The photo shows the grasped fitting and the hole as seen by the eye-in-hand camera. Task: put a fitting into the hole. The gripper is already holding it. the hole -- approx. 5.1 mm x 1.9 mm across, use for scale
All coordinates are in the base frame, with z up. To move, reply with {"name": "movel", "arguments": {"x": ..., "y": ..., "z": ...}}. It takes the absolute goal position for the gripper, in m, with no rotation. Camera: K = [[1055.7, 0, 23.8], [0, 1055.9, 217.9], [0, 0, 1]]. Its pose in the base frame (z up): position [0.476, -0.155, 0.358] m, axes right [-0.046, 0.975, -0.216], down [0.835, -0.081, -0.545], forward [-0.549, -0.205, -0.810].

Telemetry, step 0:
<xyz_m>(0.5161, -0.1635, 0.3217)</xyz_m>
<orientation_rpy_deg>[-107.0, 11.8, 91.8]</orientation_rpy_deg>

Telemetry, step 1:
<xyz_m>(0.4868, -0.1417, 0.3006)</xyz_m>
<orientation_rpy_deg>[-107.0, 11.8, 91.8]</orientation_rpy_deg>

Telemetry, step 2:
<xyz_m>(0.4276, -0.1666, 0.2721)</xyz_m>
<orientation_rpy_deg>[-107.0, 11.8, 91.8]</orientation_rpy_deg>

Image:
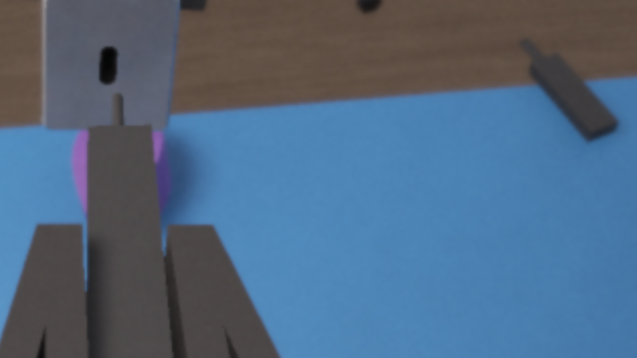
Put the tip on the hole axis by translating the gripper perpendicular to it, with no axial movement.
{"name": "movel", "arguments": {"x": 0.4267, "y": -0.1671, "z": 0.2749}}
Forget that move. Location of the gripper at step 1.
(0.4868, -0.1417, 0.3006)
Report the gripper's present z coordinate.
0.2721
